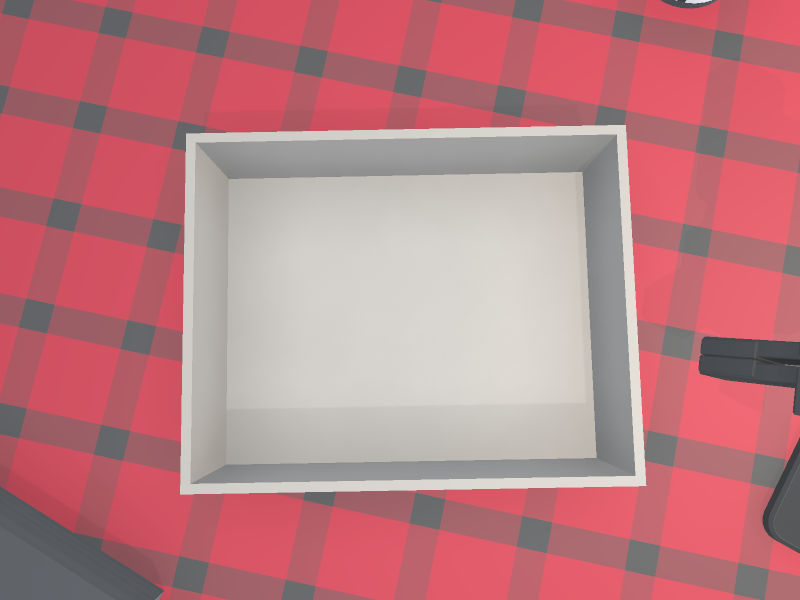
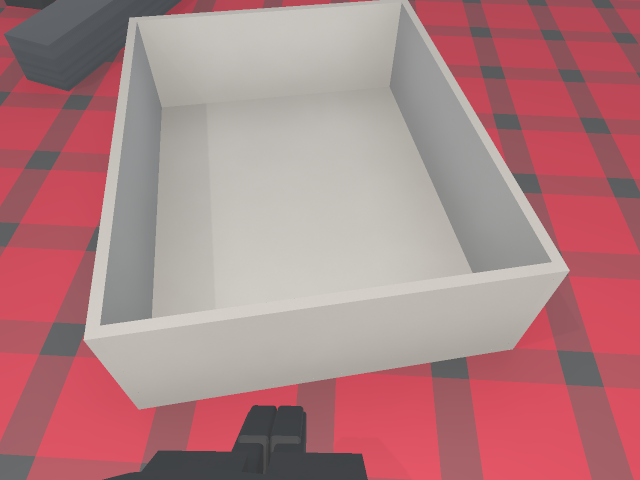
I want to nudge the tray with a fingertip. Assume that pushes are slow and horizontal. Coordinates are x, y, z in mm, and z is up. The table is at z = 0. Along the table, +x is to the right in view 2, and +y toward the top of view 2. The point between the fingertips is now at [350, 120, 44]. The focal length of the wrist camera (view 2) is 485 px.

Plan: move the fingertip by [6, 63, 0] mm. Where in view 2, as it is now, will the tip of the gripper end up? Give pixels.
[303, 260]

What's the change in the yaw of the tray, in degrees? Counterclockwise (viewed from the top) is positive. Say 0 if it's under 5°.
0

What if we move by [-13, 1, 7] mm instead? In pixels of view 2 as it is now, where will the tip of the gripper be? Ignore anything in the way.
[222, 440]

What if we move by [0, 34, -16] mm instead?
[284, 359]

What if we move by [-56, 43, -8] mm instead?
[116, 323]
